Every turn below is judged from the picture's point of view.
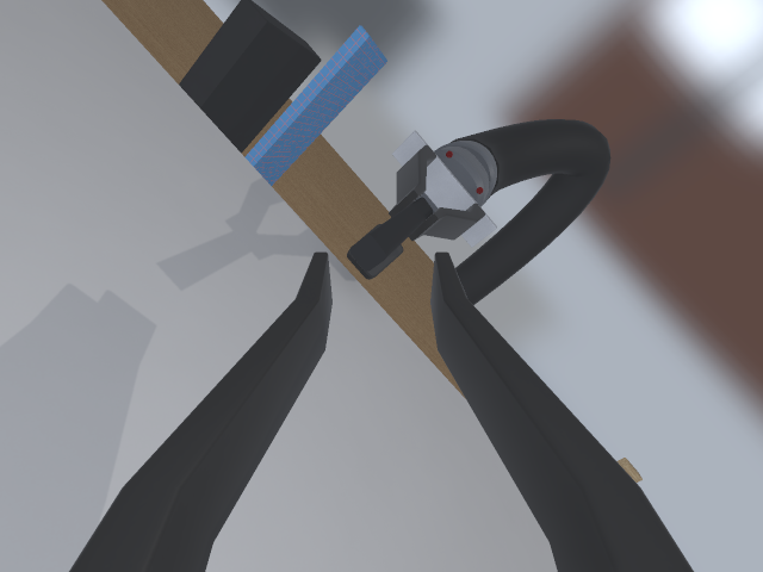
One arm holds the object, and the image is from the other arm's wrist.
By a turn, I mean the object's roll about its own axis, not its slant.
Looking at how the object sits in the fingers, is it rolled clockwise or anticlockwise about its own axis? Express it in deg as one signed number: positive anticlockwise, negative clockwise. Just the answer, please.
-5
